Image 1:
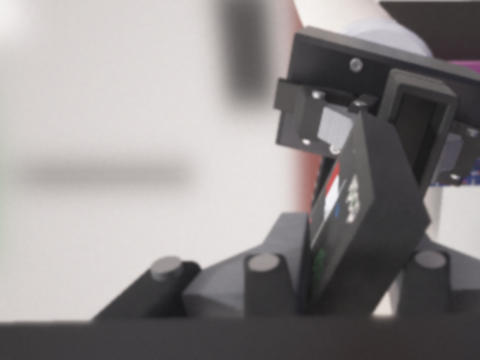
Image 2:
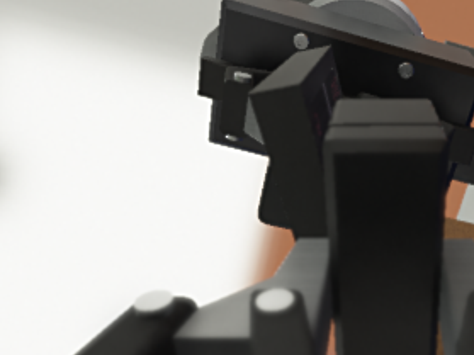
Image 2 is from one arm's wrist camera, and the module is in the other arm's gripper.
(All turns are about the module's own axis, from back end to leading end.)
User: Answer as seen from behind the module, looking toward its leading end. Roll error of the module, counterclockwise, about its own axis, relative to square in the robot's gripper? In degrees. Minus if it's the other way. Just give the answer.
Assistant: -26
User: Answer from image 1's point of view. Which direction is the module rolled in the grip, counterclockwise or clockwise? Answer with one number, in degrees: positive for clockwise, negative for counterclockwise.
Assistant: 26
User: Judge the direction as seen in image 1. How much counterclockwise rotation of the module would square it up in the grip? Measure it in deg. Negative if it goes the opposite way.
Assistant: 26
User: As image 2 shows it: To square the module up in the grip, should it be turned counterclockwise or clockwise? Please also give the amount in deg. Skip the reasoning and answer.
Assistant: 26 degrees clockwise
